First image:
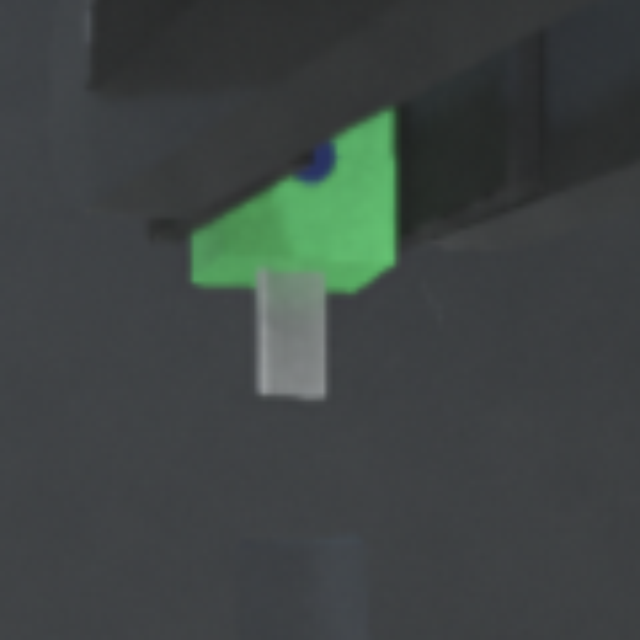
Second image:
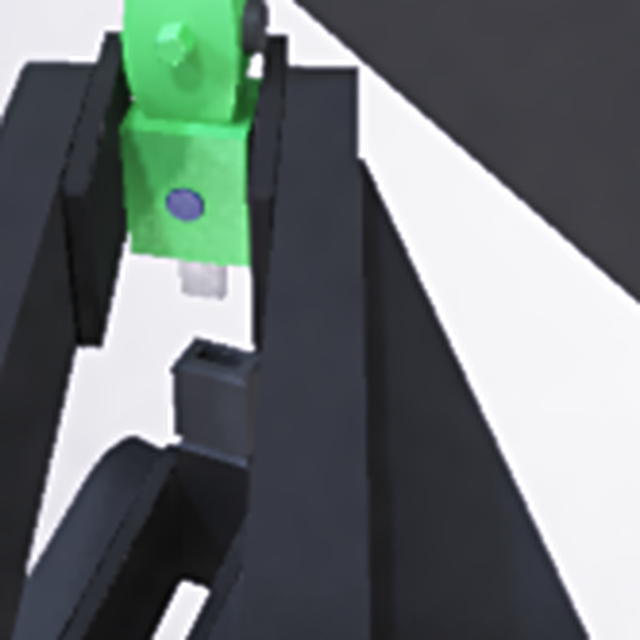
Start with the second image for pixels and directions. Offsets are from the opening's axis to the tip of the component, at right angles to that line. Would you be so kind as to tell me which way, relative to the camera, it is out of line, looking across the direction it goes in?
Toward the camera
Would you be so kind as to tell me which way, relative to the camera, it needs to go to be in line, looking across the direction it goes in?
Away from the camera
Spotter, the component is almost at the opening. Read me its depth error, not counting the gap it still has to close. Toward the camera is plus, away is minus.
+2 mm
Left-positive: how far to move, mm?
-1 mm
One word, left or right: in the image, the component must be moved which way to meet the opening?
right
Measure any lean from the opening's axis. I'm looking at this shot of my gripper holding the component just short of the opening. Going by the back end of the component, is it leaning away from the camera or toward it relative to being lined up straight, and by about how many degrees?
Toward the camera, 6°
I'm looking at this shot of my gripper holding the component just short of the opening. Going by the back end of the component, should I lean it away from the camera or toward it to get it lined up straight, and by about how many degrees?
Away from the camera, 6°
